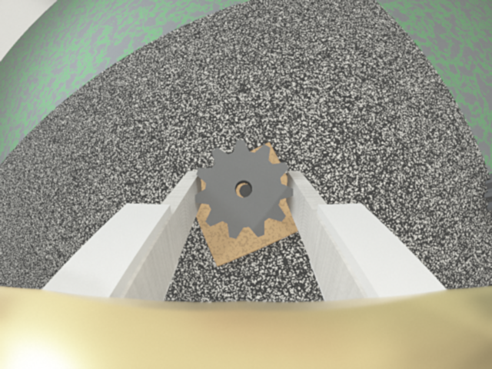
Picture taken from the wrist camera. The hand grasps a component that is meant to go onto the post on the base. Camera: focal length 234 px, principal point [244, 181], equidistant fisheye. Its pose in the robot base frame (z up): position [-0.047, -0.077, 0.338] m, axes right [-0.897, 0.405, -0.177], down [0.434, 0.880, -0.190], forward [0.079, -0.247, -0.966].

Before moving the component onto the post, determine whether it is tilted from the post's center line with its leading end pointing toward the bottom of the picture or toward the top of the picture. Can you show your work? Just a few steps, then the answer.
Leading end at [243, 190]
10 mm back along its center line: [243, 189]
If it were straight, that would be at [240, 188]
The difference has a component of 1.7 px toward the bottom of the picture
At about 1.88 px/mm, that's 1.7 / 1.88 = 0.9 mm
Its rear end leans asin(0.9 / 10) = 5° that way, so its leading end points toward the top of the picture
Answer: up
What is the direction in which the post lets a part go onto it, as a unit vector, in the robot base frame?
[0.00, 0.00, -1.00]
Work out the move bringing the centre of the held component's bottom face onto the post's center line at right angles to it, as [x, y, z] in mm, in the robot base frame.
[-0.4, -1.1, 0.0]
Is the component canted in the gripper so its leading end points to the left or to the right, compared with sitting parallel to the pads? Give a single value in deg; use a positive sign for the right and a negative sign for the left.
0
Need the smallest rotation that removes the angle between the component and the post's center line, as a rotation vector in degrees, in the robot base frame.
[9, 7, 0]
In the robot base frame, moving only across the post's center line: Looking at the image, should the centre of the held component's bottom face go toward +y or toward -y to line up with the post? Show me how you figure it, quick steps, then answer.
Move to the right ≈ -0.1 mm, along [-0.91, 0.41, 0.00]
Move toward the bottom of the picture ≈ -1.2 mm, along [0.41, 0.91, 0.00]
y: -0.1 × 0.41 + -1.2 × 0.91 = -1.1 mm
Answer: -y
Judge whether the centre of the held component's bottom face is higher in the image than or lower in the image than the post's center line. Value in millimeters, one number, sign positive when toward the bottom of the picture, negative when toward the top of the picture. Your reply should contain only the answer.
+1.2
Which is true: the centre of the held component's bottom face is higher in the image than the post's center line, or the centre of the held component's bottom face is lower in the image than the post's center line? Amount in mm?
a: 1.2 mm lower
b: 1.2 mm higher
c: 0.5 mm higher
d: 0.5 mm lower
a
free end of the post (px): [245, 190]
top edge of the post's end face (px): [245, 184]
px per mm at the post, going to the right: 1.7
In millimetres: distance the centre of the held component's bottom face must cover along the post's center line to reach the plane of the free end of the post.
Can't tell exactly from nearly end-on: probably 4 to 19 mm. A side view would help.
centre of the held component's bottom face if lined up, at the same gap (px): [243, 188]
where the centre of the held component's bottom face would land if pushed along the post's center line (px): [245, 192]
